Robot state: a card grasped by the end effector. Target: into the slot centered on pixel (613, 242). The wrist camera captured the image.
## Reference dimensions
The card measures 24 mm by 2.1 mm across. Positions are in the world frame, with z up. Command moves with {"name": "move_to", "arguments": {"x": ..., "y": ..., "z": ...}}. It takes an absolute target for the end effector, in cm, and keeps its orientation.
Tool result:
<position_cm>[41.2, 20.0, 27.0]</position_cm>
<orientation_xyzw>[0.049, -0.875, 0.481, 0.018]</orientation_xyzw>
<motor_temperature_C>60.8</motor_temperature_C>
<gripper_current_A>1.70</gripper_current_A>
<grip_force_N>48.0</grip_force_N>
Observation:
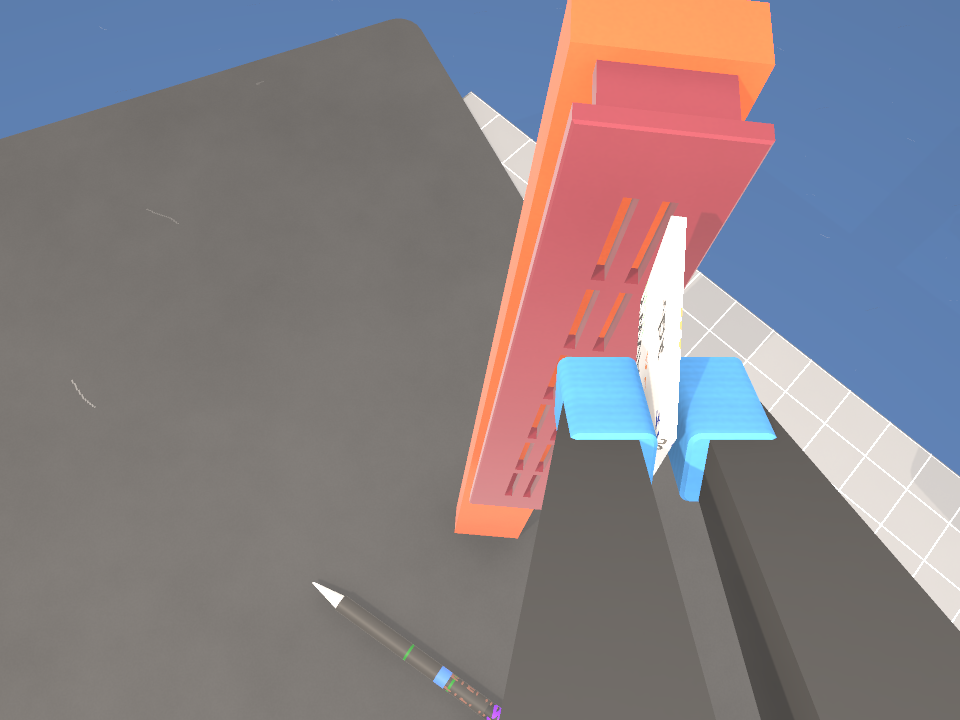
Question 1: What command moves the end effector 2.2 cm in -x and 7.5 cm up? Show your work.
Now at [41.2, 20.0, 27.0]
Move by [-2.2, 0.0, 7.5]
x: 41.2 - 2.2 = 39.0
y: 20.0 + 0.0 = 20.0
z: 27.0 + 7.5 = 34.5
Answer: {"name": "move_to", "arguments": {"x": 39.0, "y": 20.0, "z": 34.5}}
